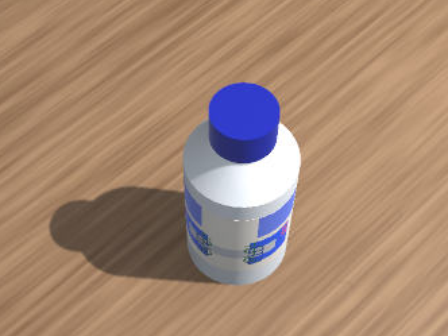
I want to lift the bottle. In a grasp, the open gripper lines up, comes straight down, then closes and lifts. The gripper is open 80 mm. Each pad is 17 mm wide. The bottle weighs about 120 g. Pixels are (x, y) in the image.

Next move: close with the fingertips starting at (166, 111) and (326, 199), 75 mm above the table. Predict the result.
It's held firmly, and lifts cleanly.
